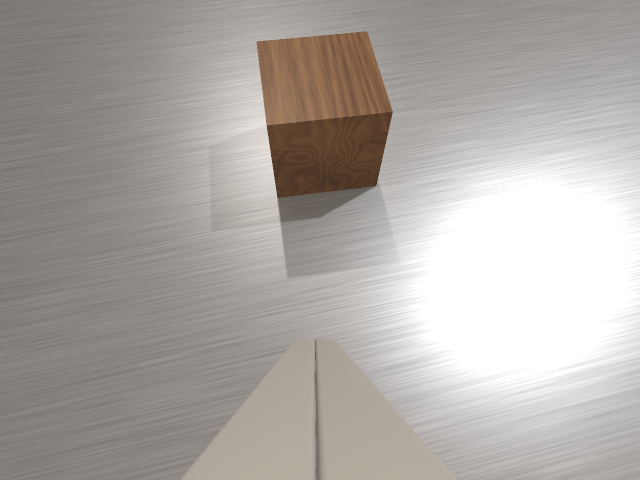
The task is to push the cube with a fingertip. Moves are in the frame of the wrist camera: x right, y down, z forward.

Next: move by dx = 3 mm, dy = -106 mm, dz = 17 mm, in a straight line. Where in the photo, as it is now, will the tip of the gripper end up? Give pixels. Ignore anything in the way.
[322, 49]

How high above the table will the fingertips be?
46 mm

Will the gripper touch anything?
Yes.

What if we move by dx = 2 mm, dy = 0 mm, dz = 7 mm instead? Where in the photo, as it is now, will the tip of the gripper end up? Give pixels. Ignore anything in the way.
[322, 340]

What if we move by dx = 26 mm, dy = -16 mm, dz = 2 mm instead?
[390, 296]

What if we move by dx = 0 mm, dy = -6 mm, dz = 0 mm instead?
[314, 328]

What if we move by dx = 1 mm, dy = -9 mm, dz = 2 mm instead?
[316, 316]

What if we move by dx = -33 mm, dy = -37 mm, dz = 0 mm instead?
[215, 233]
